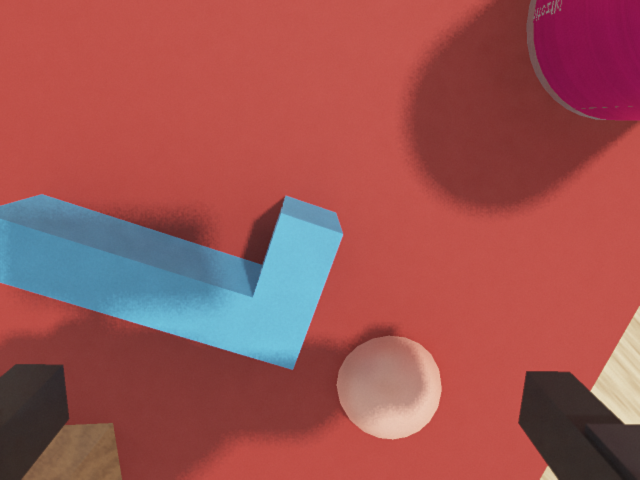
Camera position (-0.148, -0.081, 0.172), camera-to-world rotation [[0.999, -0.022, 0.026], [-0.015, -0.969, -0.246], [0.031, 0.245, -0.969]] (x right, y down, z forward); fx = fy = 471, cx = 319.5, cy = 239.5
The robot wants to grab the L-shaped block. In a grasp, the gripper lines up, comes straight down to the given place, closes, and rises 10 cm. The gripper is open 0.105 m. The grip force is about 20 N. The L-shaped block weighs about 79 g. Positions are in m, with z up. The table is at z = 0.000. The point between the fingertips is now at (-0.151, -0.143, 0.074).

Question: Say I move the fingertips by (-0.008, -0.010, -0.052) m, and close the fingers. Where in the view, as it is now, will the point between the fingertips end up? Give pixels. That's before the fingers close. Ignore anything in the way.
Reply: (276, 335)

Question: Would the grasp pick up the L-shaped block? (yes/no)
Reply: no

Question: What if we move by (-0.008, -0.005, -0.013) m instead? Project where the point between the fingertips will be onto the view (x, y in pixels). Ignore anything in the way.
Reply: (268, 384)

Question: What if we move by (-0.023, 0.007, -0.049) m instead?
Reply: (228, 293)
